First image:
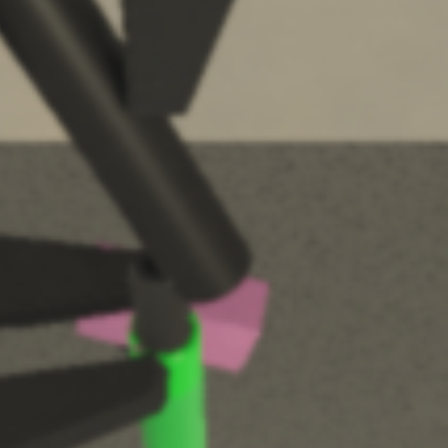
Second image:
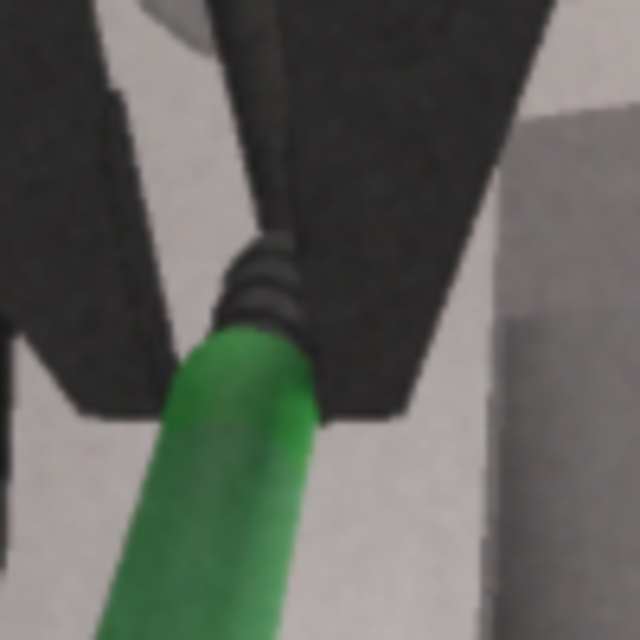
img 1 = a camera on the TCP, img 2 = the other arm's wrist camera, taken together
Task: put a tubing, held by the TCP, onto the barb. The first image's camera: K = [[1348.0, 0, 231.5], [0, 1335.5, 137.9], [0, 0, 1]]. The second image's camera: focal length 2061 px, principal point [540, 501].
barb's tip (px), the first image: [157, 261]
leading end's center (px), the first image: [213, 272]
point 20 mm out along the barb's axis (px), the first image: [150, 182]
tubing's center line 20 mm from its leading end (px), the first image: [144, 165]
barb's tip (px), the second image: [279, 268]
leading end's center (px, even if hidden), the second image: [345, 320]
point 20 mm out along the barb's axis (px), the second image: [302, 170]
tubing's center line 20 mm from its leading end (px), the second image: [302, 150]
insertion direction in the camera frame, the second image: [0.00, 0.53, -0.85]
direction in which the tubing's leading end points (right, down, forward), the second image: [0.25, 0.81, -0.53]
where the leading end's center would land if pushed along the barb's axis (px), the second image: [340, 351]
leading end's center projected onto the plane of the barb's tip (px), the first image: [214, 292]
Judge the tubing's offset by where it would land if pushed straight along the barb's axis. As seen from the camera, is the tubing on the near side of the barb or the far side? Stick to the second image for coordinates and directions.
far
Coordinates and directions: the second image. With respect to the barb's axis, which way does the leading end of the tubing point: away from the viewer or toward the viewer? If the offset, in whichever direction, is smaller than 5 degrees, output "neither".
away
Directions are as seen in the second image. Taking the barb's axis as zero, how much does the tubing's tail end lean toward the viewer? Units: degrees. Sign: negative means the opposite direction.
21.2
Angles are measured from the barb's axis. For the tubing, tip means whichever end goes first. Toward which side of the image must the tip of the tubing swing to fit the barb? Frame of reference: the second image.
Left
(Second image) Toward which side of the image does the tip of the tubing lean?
Right
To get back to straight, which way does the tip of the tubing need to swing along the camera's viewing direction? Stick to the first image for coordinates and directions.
Away from the camera
